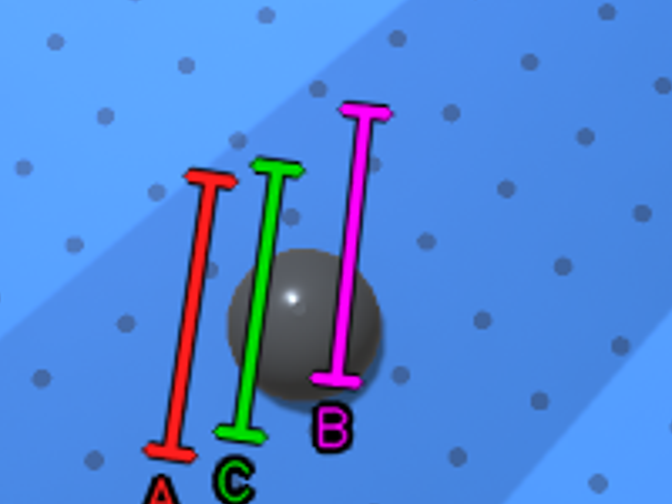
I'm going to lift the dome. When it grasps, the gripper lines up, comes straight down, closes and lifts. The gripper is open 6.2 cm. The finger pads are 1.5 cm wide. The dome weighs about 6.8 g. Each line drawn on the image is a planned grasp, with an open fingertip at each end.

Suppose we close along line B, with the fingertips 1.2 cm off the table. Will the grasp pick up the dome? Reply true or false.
false
